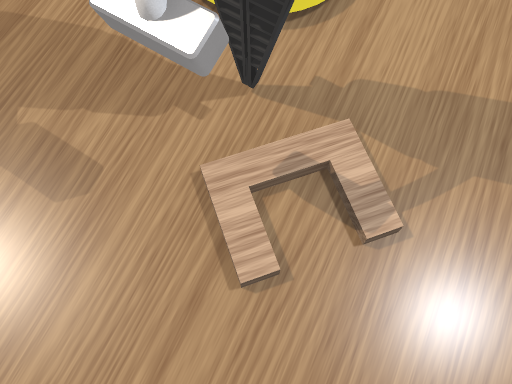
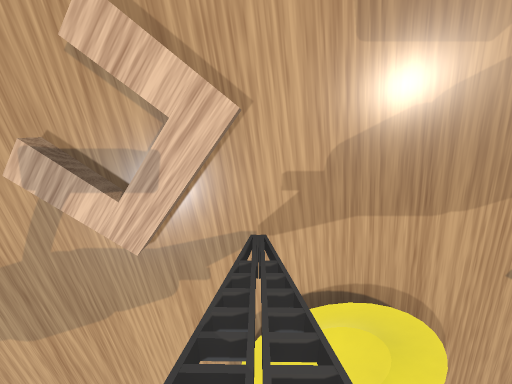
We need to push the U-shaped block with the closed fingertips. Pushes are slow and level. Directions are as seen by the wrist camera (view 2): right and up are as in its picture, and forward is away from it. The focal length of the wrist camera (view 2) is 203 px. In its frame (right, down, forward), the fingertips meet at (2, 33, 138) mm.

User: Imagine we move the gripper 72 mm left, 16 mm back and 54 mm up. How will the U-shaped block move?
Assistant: It slides along with almost no turn.

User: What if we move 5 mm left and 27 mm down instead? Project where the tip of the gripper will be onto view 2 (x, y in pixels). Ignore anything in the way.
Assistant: (251, 279)
